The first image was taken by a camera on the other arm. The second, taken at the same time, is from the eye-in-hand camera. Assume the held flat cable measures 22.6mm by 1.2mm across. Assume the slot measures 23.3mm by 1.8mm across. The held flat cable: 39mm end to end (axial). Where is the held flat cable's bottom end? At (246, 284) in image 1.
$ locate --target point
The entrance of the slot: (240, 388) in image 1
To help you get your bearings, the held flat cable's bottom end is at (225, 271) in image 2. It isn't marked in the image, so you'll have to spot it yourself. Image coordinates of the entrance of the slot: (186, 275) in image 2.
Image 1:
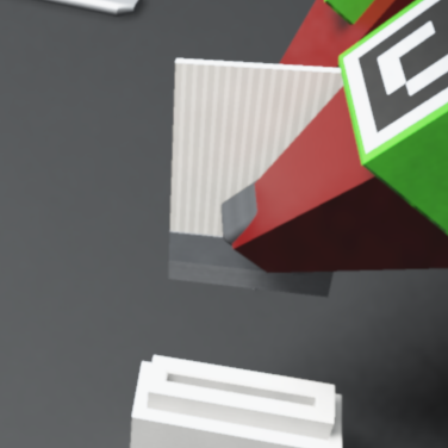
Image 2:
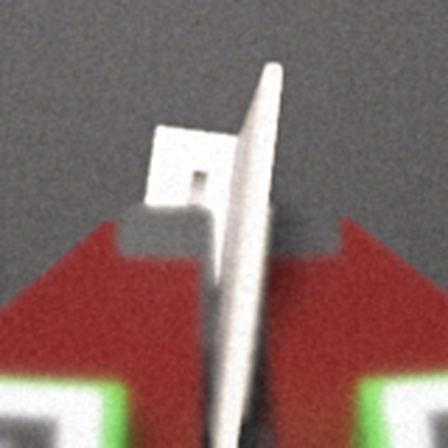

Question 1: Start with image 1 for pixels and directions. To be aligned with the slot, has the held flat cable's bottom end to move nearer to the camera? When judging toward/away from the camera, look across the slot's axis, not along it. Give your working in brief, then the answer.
Tip at (246, 284), slot at (240, 388)
Gap along the axis ≈ 21.0 mm
Pushed straight in, it lands at (231, 369)
Its miss has a component of 16.4 px further from the camera
Scale that way ≈ 5.09 px/mm
Offset = 16.4 / 5.09 = 3.2 mm
=> Yes
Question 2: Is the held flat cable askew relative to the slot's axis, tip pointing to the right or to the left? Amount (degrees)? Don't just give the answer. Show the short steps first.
Tip at (246, 284)
30 mm back along its center line: (266, 124)
If it were straight, that would be at (275, 126)
The difference has a component of 9.1 px to the left
At about 8.38 px/mm, that's 9.1 / 8.38 = 1.1 mm
Its back end leans asin(1.1 / 30) = 2° that way, so its tip points to the right
=> Right, 2°
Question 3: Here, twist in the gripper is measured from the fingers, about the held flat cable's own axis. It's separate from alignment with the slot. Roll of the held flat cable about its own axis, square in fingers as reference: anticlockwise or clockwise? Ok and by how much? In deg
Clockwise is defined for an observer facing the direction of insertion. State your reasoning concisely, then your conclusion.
Across its tip, its midline runs from (168, 275) to (327, 294)
Square in the fingers, that would run from (168, 282) to (327, 286)
So it's rolled about 7° clockwise
=> Clockwise, 7°
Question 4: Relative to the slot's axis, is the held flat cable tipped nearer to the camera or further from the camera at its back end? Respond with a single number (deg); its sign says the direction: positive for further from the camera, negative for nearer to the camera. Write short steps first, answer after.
If it were straight, the held flat cable would be seen about 41° from end-on
It's seen about 41° from end-on
Its back end leans 41 - 41 = 0°
=> 0
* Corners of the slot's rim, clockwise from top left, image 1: (167, 371), (316, 396), (316, 406), (166, 380)
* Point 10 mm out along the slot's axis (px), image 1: (247, 350)
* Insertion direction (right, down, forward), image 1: [0.06, 0.71, 0.70]
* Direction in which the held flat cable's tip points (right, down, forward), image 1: [0.10, 0.72, 0.69]
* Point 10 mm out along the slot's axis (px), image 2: (185, 279)
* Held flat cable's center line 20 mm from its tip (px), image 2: (234, 271)
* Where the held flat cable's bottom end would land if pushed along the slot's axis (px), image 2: (219, 264)
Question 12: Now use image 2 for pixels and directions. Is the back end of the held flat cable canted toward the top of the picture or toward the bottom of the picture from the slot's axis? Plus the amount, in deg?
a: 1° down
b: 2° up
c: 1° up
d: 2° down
b
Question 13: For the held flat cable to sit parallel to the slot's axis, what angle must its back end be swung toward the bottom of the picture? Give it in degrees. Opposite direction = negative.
2
